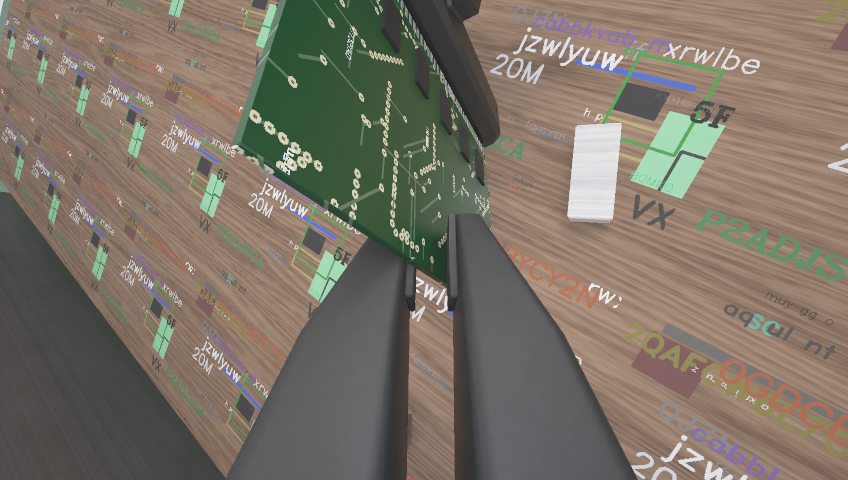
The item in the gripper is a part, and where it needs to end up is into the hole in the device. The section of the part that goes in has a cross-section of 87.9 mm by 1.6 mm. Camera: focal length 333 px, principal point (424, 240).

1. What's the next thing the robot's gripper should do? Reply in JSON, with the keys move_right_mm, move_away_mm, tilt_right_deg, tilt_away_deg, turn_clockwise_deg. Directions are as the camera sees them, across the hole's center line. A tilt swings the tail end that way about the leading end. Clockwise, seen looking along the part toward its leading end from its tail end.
{"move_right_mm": -0.1, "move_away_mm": 2.4, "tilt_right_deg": 0, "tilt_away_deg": 0, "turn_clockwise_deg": 0}
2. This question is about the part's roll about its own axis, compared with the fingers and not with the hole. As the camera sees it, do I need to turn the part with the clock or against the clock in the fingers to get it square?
with
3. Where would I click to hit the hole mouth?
(431, 52)
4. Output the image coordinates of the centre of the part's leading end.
(432, 59)
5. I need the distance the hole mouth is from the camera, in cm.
11.8 cm
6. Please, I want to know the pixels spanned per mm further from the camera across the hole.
3.1
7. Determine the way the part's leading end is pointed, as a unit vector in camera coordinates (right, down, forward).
[0.01, -0.90, 0.43]
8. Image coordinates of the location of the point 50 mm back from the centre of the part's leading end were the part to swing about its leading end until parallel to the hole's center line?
(431, 205)
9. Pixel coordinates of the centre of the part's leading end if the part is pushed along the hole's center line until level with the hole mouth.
(432, 45)
